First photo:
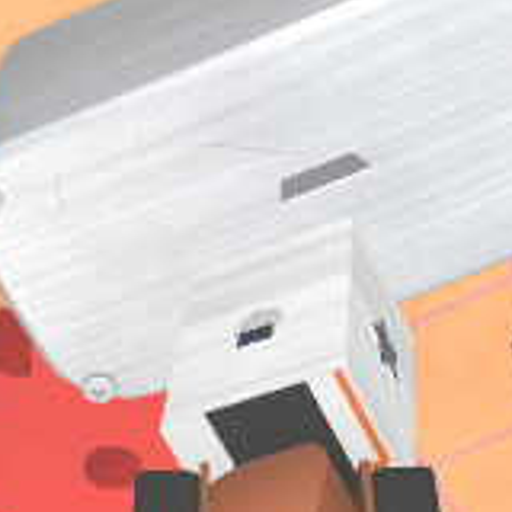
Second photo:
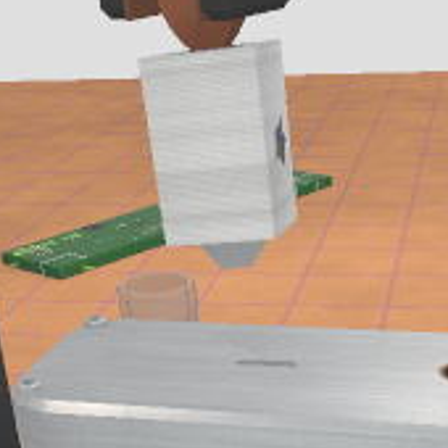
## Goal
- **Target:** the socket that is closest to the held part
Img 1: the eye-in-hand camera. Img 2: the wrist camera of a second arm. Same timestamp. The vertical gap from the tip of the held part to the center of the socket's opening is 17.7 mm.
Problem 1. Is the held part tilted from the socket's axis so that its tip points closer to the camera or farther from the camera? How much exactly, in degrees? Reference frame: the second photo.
Closer, 5°
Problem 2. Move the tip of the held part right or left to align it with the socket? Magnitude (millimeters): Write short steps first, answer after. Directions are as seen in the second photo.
Tip at (237, 267), socket at (265, 361)
Gap along the axis ≈ 17.7 mm
Pushed straight in, it lands at (243, 363)
Its miss has a component of 22.2 px left
Scale that way ≈ 5.5 px/mm
Offset = 22.2 / 5.5 = 4.0 mm
Answer: Right, 4.0 mm
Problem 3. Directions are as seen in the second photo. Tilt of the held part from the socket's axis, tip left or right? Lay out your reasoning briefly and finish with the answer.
Tip at (237, 267)
30 mm back along its center line: (214, 76)
If it were straight, that would be at (226, 76)
The difference has a component of 11.8 px left
At about 6.36 px/mm, that's 11.8 / 6.36 = 1.9 mm
Its back end leans asin(1.9 / 30) = 4° that way, so its tip points right
Answer: Right
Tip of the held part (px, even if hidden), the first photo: (305, 276)
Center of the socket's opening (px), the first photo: (321, 177)
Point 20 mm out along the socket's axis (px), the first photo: (334, 267)
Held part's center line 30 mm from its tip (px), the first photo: (291, 441)
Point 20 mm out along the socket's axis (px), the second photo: (260, 252)
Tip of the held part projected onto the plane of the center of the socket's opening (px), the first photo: (296, 196)
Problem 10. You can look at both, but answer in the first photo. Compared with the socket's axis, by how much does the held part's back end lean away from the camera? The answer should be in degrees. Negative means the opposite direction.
-3
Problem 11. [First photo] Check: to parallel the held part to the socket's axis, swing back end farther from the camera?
Yes
